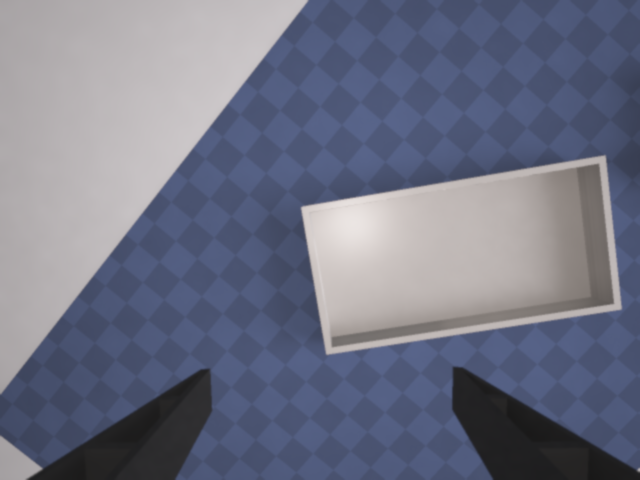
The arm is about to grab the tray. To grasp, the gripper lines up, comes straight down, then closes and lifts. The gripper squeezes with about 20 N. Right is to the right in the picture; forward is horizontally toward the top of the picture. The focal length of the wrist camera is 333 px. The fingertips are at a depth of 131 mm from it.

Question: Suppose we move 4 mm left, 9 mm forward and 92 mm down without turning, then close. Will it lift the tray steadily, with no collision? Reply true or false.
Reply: true
